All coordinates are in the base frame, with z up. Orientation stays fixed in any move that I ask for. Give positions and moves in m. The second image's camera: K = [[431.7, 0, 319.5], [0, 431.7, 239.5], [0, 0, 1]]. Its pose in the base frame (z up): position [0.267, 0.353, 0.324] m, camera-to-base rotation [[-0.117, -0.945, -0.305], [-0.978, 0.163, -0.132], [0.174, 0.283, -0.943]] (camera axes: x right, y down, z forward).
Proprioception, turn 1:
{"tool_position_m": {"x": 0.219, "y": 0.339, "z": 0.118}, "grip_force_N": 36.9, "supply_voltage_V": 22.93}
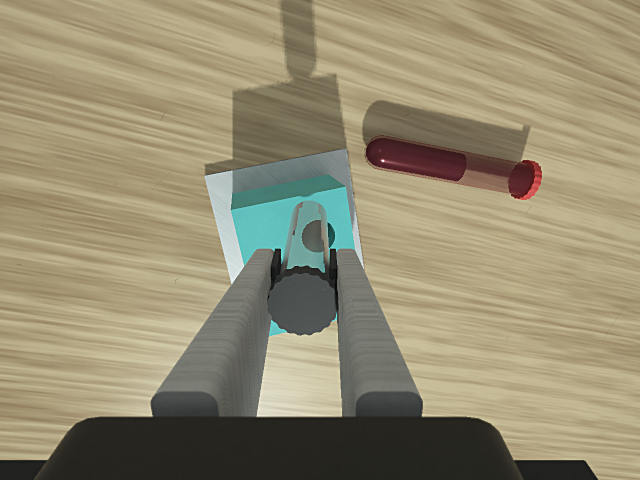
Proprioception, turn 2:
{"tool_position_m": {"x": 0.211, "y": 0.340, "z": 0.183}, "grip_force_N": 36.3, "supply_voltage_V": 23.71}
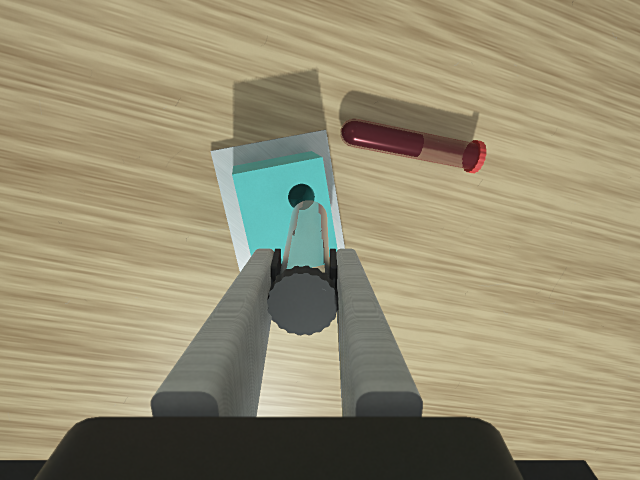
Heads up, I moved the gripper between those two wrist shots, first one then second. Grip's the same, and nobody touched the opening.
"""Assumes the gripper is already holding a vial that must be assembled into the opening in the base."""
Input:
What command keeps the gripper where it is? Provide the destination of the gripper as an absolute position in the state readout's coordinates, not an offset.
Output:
{"x": 0.211, "y": 0.340, "z": 0.183}
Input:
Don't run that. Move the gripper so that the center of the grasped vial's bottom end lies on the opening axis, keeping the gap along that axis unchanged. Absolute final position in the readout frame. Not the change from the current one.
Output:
{"x": 0.205, "y": 0.334, "z": 0.183}
